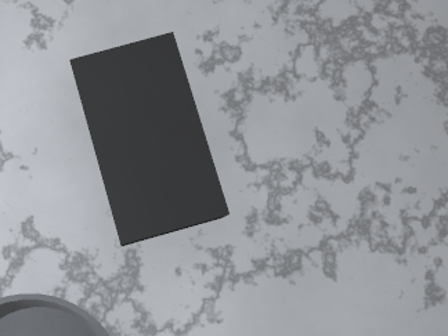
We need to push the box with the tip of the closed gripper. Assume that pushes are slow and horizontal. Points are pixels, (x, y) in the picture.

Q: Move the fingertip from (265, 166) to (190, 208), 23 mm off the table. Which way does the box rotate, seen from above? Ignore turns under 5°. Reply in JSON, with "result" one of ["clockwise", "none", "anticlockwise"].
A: {"result": "clockwise"}
